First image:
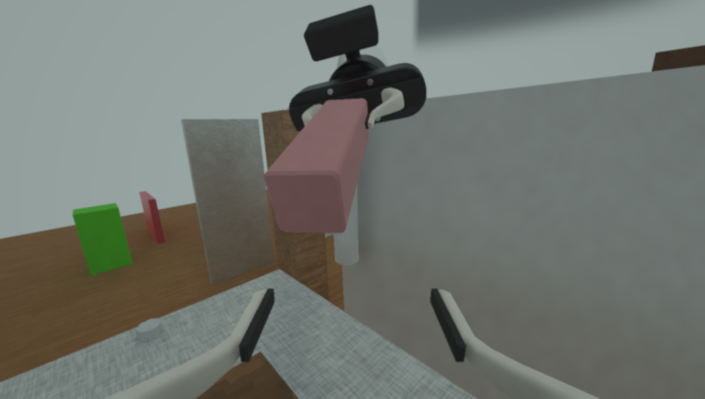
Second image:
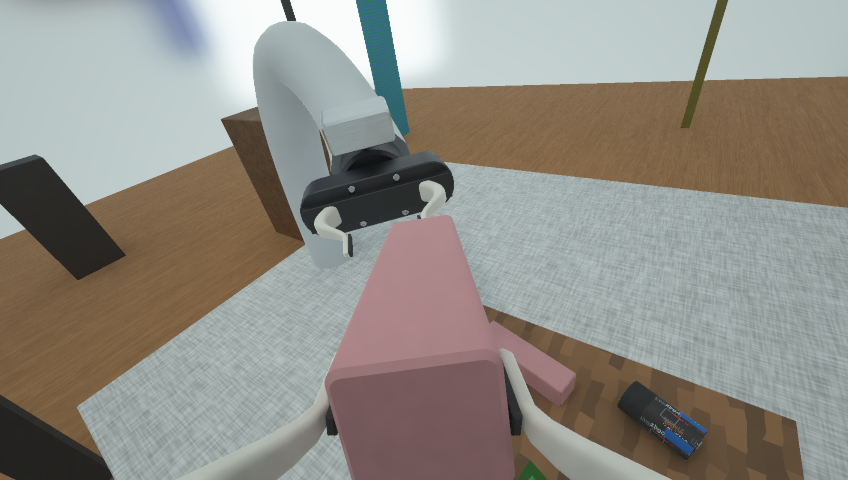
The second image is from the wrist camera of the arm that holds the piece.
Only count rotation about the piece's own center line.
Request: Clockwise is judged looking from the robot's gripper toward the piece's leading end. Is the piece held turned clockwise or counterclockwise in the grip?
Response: counterclockwise
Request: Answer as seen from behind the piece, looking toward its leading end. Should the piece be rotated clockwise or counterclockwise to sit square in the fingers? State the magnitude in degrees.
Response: 9.1 deg clockwise
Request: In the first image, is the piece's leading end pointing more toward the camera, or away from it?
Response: toward
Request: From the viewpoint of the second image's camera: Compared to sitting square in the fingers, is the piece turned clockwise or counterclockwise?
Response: counterclockwise
